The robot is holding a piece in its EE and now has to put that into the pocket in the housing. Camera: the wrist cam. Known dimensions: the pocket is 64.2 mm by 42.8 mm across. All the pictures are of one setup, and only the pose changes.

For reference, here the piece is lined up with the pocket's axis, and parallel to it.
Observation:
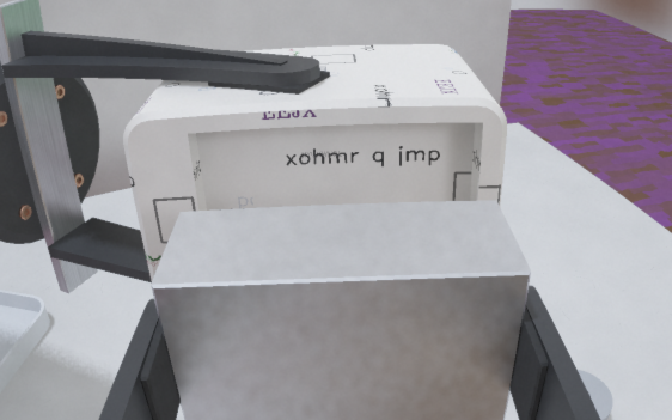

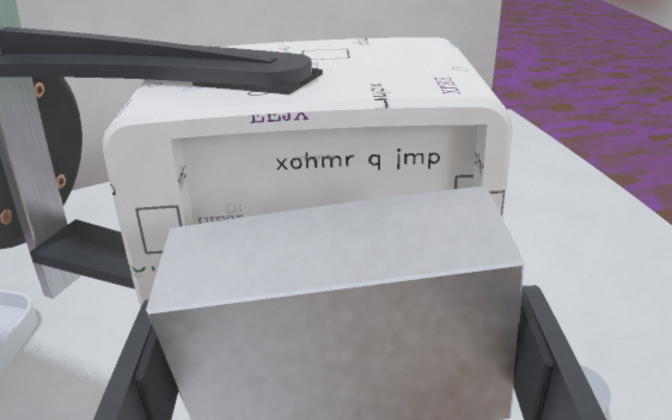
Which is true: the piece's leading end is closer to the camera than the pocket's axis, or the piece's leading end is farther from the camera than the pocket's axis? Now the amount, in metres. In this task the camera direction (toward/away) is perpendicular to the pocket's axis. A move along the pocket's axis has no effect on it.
Farther, 0.002 m
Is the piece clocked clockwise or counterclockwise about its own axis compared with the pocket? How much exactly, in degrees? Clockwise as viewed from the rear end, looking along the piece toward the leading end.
Counterclockwise, 5°
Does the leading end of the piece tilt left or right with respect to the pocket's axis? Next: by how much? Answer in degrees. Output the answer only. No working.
Left, 1°
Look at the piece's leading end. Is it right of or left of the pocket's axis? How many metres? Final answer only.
0.000 m
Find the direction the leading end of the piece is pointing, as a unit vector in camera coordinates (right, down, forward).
[-0.04, -0.60, 0.80]
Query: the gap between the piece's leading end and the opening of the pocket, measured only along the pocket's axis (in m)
0.021 m

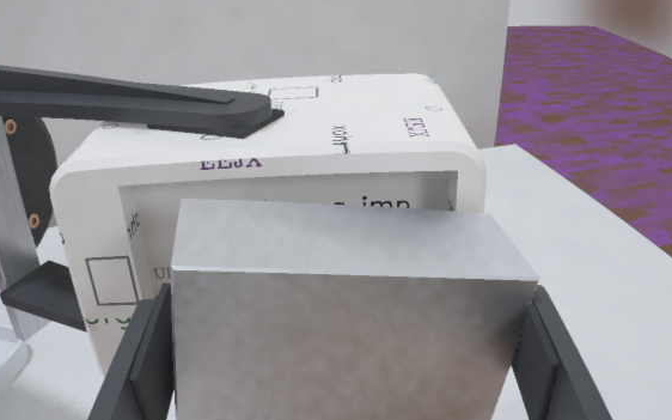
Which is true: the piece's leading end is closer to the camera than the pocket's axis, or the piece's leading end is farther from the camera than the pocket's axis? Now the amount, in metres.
Closer, 0.002 m
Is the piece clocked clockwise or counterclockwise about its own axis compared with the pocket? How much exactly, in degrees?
Clockwise, 9°
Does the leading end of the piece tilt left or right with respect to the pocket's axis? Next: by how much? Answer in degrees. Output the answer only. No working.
Left, 8°
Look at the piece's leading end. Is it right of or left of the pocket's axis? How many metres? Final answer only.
Right, 0.008 m
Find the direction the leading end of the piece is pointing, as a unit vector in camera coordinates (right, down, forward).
[-0.14, -0.53, 0.84]
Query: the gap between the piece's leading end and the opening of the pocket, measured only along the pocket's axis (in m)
0.007 m

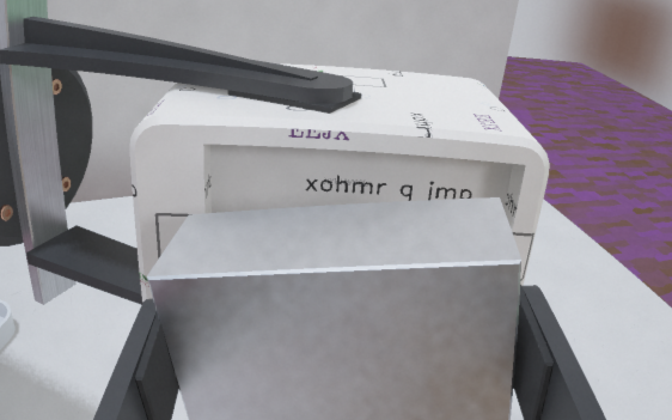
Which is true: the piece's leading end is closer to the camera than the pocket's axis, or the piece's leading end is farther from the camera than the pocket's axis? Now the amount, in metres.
Farther, 0.001 m
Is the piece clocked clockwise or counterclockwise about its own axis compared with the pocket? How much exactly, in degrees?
Counterclockwise, 10°
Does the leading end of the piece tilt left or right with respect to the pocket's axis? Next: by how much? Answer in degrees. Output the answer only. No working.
Right, 6°
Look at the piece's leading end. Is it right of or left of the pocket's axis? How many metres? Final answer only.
Left, 0.003 m
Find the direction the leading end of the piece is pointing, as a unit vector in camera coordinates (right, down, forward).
[0.09, -0.51, 0.85]
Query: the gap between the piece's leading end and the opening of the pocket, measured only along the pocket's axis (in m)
0.014 m

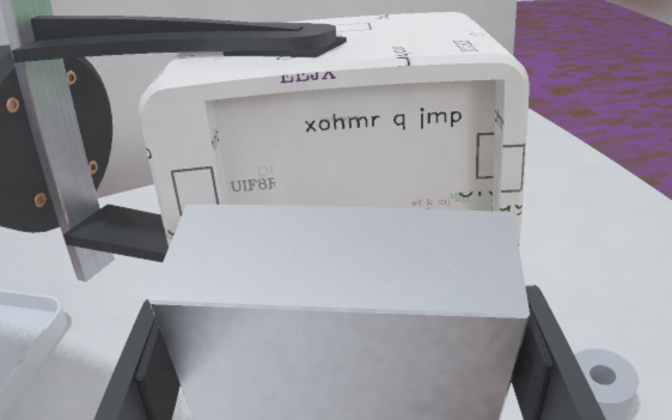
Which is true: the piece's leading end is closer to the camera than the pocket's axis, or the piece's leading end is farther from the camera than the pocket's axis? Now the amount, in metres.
Farther, 0.006 m
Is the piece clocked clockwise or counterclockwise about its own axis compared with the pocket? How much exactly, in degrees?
Clockwise, 2°
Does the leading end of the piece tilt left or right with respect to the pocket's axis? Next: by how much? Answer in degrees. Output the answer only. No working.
Right, 7°
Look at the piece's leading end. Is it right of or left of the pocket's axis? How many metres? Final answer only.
Left, 0.004 m
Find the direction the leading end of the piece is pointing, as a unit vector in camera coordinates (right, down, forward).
[0.09, -0.71, 0.69]
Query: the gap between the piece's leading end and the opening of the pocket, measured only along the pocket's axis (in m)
0.030 m

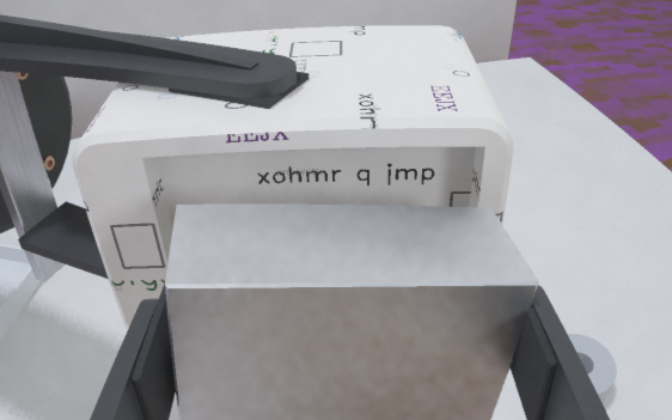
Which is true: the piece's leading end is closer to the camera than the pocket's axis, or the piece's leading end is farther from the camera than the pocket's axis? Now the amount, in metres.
Farther, 0.001 m
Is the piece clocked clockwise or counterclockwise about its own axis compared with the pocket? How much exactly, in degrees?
Clockwise, 7°
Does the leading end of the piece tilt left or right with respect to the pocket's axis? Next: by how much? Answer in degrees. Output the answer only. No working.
Left, 8°
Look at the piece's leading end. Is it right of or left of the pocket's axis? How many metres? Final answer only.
Right, 0.003 m
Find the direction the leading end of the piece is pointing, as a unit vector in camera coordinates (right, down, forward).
[-0.13, -0.59, 0.80]
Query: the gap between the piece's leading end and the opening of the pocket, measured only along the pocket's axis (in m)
0.012 m
